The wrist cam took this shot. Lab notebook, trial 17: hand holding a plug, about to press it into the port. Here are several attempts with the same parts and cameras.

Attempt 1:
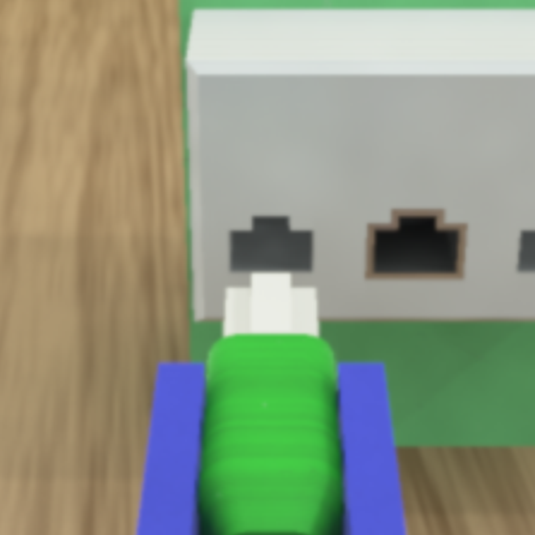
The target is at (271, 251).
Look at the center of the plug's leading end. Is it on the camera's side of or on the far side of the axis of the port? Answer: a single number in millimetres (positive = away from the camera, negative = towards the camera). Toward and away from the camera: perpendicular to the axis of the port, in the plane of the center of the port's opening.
0

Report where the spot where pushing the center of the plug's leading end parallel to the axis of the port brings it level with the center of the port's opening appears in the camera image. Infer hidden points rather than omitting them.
(271, 251)

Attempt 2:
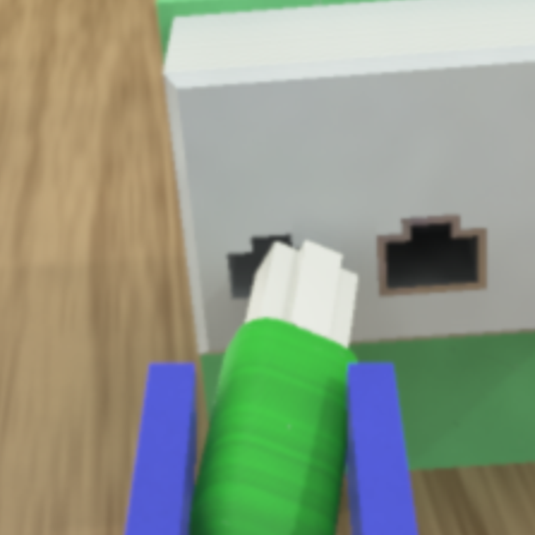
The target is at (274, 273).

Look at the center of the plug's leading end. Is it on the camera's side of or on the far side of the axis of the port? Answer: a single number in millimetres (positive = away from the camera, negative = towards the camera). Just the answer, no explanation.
-1

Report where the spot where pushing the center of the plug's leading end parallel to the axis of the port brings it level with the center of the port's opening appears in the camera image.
(306, 268)

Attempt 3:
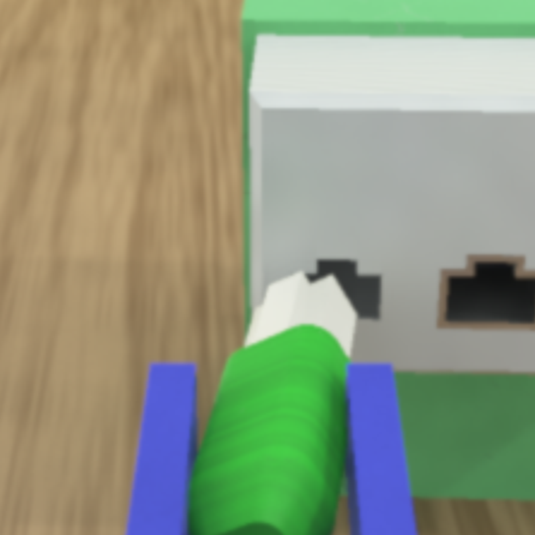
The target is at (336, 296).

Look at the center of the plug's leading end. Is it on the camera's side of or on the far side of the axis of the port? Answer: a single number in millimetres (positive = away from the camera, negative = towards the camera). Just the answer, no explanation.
1

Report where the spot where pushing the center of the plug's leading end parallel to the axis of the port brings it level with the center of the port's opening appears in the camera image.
(306, 304)

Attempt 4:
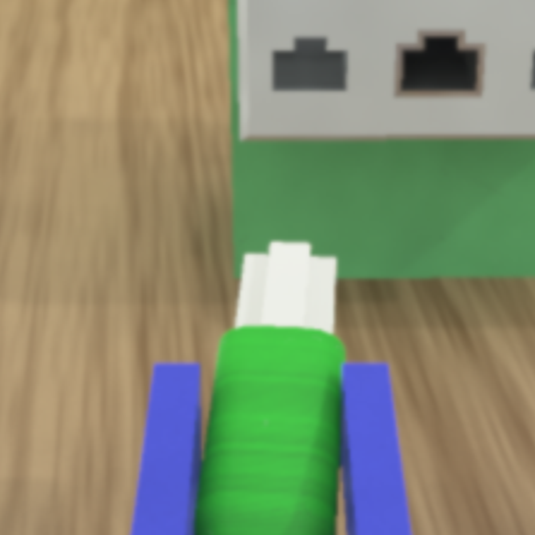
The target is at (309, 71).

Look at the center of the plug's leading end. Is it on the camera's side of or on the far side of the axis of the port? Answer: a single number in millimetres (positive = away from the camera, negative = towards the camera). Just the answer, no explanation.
9

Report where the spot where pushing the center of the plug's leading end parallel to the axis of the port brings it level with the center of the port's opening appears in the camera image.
(286, 123)

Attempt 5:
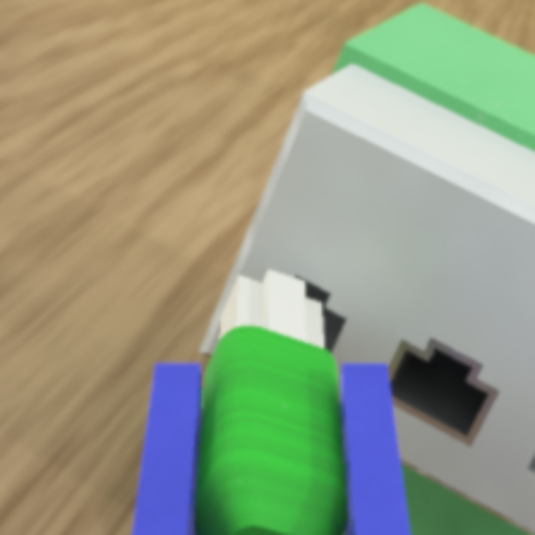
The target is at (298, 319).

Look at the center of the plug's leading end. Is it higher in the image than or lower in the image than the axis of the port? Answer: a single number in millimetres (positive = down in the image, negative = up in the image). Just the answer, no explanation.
-2

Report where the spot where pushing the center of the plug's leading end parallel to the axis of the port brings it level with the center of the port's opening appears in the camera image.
(277, 301)

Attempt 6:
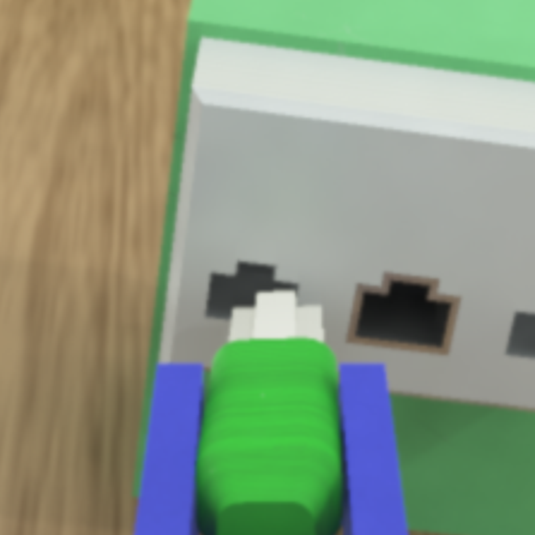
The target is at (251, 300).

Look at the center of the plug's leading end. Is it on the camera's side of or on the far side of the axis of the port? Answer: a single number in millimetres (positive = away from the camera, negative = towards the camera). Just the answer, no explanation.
3

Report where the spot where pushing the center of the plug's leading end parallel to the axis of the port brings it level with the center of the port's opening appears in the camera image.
(278, 318)
